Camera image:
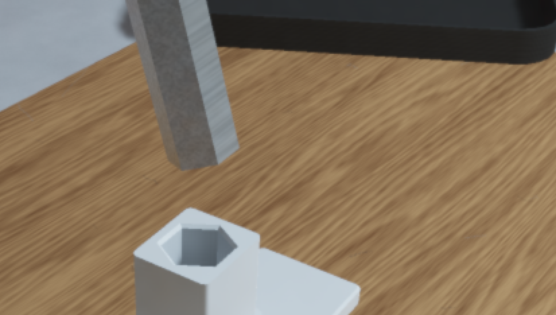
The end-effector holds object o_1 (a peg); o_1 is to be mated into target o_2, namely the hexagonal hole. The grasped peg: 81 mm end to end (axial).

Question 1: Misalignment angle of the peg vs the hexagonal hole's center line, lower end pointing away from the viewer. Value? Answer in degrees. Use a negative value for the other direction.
-8
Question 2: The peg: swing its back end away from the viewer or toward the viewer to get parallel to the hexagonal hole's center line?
toward
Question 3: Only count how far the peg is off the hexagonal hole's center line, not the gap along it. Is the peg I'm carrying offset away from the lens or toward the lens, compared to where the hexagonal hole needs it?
It's offset away from the lens.
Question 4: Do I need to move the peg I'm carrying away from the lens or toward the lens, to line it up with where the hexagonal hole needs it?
I need to move it toward the lens.
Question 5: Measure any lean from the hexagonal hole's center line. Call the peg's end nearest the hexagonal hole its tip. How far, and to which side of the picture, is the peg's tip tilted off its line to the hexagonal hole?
14° to the right
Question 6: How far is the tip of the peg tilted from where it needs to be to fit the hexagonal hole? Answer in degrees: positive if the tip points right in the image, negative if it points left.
+14°
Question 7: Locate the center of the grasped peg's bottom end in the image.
(203, 154)
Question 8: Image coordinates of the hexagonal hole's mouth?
(197, 244)
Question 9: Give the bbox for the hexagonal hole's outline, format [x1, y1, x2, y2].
[162, 225, 232, 264]
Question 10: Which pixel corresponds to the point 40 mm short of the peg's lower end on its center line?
(167, 7)
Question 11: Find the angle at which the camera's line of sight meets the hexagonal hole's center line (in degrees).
54°
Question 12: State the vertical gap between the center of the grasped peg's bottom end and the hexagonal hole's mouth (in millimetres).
25.2 mm
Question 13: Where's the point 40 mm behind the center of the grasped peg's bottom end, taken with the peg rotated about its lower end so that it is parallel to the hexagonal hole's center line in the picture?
(205, 11)
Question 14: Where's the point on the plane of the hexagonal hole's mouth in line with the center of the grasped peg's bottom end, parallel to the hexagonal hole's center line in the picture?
(202, 231)
